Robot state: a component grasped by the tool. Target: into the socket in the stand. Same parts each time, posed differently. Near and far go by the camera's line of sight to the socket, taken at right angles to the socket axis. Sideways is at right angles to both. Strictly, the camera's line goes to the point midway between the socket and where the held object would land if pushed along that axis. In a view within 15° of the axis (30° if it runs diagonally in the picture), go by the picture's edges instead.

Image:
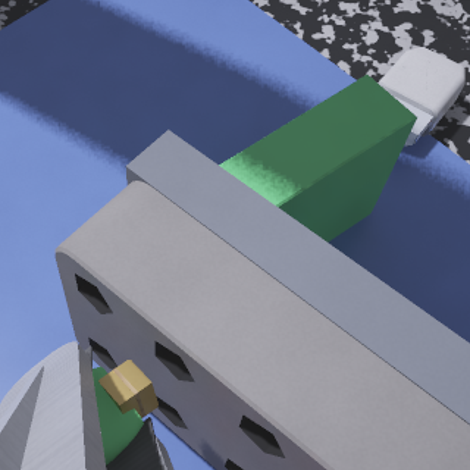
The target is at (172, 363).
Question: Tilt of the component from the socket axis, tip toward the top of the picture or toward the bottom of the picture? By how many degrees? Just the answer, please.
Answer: 9° down
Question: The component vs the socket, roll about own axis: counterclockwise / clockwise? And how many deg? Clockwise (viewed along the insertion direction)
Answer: 12° clockwise
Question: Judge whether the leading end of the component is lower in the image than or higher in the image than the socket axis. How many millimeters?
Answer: 1.9 mm higher

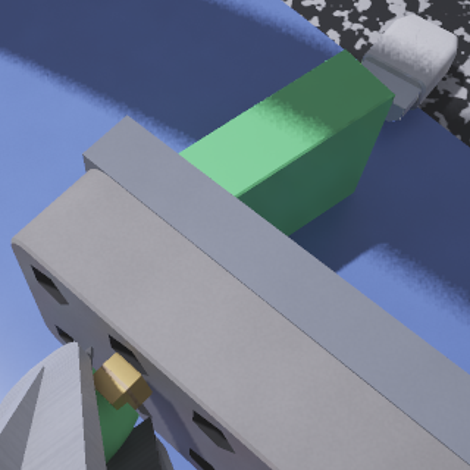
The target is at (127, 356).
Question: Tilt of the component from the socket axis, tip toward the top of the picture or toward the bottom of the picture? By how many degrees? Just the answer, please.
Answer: 0°
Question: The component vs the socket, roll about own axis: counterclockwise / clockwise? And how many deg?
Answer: 16° clockwise
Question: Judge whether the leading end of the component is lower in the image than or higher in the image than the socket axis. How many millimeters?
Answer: 3.3 mm lower

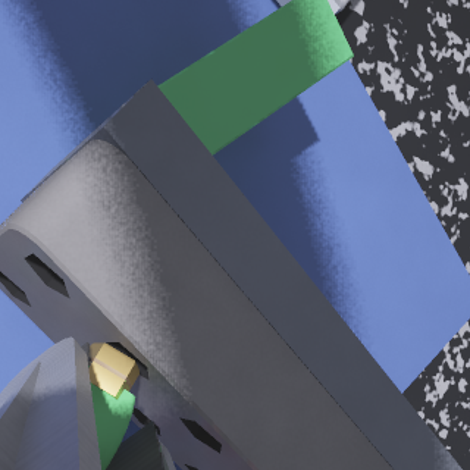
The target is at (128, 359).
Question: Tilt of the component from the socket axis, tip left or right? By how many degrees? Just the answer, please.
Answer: 11° left
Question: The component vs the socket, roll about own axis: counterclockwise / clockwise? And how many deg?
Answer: 0°
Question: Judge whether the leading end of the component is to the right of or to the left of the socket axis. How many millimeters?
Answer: 2.5 mm left

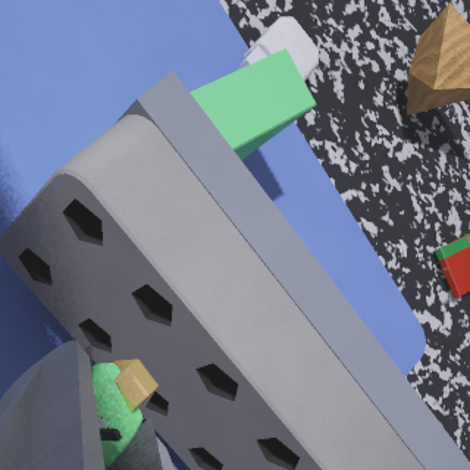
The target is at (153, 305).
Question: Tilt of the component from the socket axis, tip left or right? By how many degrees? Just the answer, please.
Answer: 6° right
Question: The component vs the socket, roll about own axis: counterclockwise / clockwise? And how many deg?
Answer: 14° clockwise
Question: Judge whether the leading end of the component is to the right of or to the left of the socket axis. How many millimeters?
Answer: 9.3 mm right

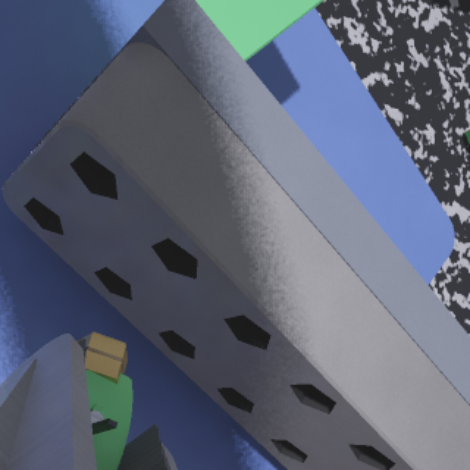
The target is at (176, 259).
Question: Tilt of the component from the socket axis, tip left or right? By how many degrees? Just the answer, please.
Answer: 18° left
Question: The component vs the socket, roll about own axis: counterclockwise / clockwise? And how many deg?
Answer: 0°
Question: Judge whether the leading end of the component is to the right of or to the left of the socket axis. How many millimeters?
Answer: 1.4 mm left

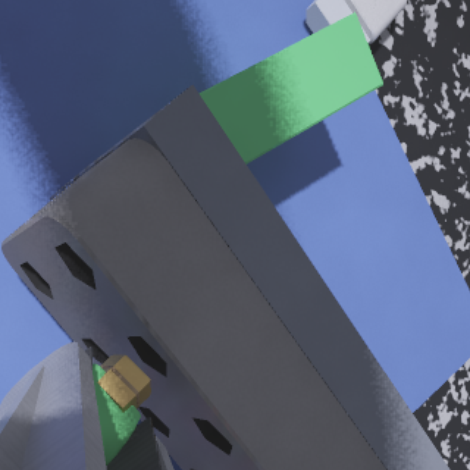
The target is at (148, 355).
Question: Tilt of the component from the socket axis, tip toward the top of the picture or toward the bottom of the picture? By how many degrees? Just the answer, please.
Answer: 0°
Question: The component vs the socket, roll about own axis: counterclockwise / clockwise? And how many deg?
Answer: 0°
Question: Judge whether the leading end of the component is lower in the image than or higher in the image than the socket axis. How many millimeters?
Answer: 0.5 mm lower
